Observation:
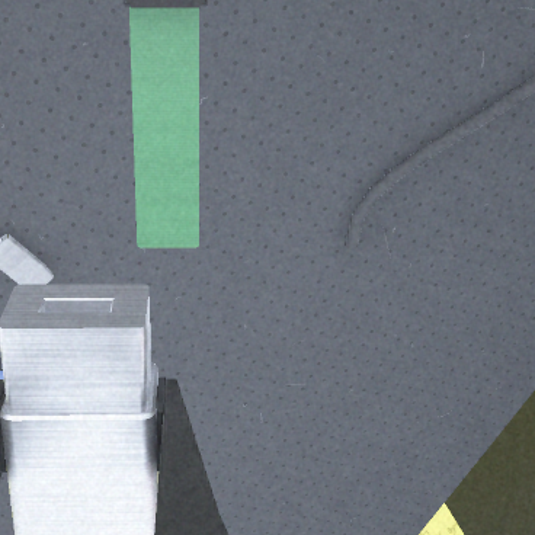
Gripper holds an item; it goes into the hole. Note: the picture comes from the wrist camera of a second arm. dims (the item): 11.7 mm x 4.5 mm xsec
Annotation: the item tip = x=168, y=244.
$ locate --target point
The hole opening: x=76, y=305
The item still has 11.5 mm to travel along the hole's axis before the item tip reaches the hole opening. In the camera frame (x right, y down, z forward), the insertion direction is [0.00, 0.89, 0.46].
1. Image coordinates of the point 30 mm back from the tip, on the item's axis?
x=165, y=84
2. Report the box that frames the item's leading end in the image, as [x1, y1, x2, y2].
[140, 241, 195, 248]
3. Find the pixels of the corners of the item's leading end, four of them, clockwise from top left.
x=141, y=241, x=195, y=241, x=195, y=247, x=140, y=248
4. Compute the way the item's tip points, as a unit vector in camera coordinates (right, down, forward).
[0.00, 0.89, 0.46]
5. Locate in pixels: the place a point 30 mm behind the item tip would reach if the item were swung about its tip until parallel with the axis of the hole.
x=165, y=84
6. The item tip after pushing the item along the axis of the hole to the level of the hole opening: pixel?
x=169, y=299
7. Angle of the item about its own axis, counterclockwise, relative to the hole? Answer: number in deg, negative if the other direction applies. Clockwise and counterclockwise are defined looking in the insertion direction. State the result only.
0
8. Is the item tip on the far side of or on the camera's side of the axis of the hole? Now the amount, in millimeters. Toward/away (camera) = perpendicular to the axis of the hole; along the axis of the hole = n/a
Far side, 1.0 mm
